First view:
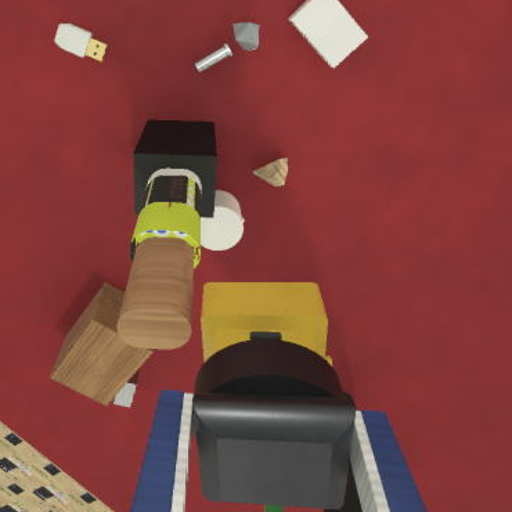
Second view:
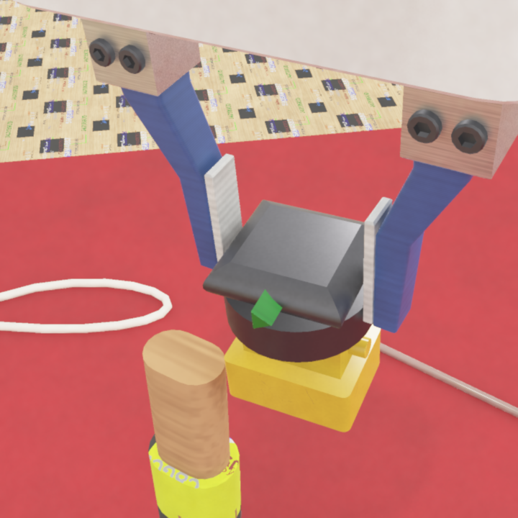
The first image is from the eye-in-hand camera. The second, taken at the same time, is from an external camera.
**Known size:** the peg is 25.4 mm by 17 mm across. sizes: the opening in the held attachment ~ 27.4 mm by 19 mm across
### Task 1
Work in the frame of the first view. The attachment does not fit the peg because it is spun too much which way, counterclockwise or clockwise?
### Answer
counterclockwise

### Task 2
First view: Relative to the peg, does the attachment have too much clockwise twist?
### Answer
No.

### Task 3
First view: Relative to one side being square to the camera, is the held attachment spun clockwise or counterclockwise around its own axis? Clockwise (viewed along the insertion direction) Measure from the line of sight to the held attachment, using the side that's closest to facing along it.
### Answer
clockwise

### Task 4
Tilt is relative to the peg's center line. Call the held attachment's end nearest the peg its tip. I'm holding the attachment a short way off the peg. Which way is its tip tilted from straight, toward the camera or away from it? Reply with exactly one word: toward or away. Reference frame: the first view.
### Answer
toward

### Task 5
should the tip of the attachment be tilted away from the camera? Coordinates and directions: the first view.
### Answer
yes

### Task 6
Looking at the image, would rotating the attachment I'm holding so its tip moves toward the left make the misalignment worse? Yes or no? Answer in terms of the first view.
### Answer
No

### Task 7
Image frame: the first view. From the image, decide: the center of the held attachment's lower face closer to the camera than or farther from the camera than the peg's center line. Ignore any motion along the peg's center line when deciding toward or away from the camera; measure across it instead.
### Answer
closer

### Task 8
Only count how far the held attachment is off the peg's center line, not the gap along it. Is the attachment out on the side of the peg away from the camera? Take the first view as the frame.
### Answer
No

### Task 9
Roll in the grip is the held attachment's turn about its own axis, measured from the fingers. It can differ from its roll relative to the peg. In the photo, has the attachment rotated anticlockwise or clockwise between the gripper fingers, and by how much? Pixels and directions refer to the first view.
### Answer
It has rotated 5° anticlockwise between the fingers.

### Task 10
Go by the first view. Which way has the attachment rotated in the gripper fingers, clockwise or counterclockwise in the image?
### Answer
Counterclockwise

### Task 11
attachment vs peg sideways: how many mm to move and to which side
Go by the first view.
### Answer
35.1 mm, left

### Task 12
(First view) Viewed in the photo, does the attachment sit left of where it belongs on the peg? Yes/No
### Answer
No
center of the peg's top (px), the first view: [154, 329]
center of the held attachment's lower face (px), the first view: [260, 315]
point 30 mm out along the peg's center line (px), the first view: [143, 406]
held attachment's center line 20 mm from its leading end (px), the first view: [264, 365]
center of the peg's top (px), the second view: [183, 356]
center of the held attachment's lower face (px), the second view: [305, 377]
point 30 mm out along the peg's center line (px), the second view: [176, 280]
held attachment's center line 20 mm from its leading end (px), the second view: [302, 328]
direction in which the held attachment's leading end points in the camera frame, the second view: [0.08, 0.74, 0.67]
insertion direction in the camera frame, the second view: [0.00, 0.75, 0.66]
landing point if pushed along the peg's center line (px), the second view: [304, 381]
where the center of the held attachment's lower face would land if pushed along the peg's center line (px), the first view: [259, 311]
